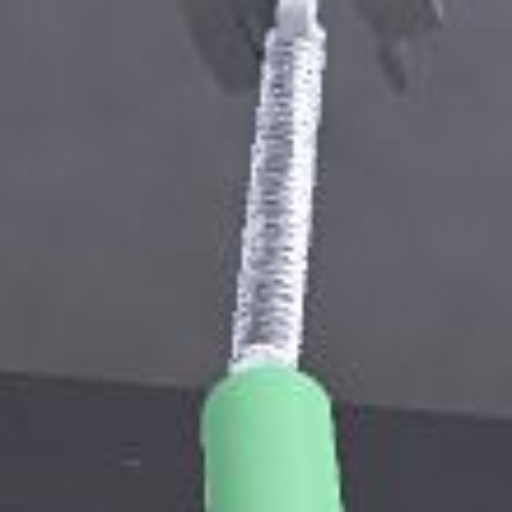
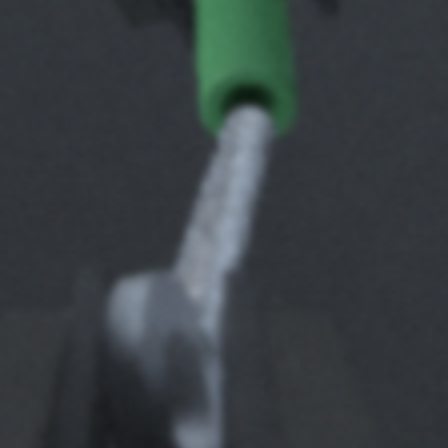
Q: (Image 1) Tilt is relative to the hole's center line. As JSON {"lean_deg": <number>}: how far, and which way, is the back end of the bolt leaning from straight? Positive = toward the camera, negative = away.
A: {"lean_deg": 10}
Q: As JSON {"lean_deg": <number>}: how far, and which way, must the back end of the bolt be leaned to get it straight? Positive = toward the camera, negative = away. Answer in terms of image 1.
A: {"lean_deg": -10}
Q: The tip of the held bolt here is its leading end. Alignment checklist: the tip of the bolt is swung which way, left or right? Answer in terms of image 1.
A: left
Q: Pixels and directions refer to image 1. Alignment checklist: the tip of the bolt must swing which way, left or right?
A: right
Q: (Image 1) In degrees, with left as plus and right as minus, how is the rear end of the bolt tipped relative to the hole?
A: -7°
